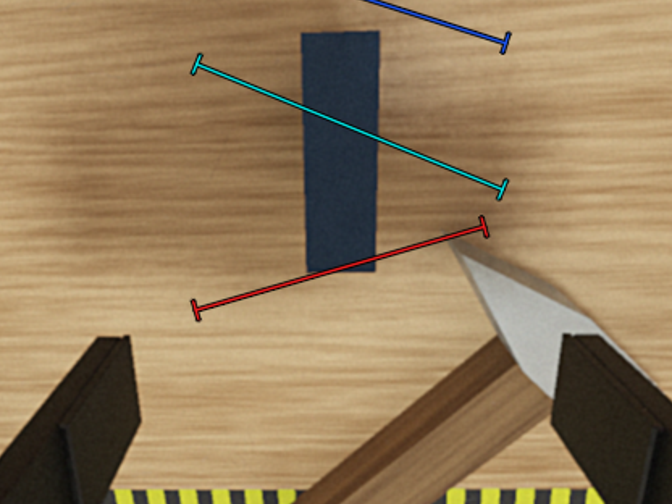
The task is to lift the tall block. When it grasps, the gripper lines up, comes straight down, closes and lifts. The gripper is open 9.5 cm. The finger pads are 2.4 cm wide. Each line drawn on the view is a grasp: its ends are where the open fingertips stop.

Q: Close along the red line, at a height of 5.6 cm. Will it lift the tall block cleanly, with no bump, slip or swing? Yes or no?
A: No
